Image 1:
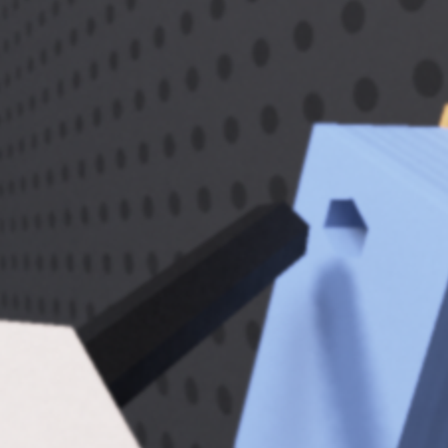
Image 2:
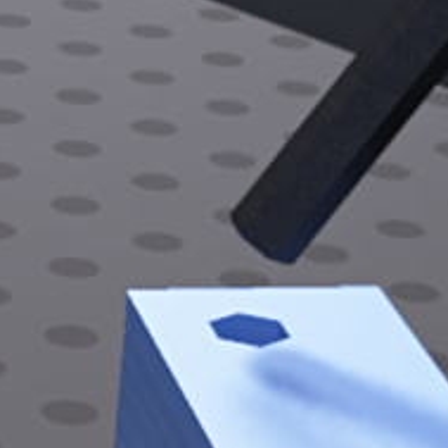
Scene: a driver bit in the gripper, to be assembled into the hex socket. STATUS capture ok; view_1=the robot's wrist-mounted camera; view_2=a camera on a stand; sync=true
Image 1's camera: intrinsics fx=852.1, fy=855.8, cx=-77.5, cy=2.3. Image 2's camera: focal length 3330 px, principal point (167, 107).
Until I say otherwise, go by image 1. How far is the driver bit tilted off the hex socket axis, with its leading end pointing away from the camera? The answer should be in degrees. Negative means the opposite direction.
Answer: 27
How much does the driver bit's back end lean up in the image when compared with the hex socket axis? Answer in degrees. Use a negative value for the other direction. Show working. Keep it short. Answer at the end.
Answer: Leading end at (282, 228)
30 mm back along its center line: (147, 330)
If it were straight, that would be at (50, 228)
The difference has a component of 95.6 px down in the image
At about 9.91 px/mm, that's 95.6 / 9.91 = 9.6 mm
Its back end leans asin(9.6 / 30) = 19° that way, so its leading end points up in the image
Answer: -19
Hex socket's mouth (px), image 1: (345, 228)
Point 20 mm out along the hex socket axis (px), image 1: (198, 228)
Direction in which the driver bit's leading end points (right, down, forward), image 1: [0.73, -0.16, 0.67]
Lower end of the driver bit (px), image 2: (258, 243)
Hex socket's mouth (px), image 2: (249, 329)
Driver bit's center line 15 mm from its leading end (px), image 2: (357, 118)
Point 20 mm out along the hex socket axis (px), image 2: (269, 129)
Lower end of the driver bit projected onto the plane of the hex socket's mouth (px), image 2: (249, 329)
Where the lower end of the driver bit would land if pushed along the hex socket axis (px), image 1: (345, 228)
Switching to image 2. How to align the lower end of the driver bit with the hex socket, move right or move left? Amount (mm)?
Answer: 0.0 mm
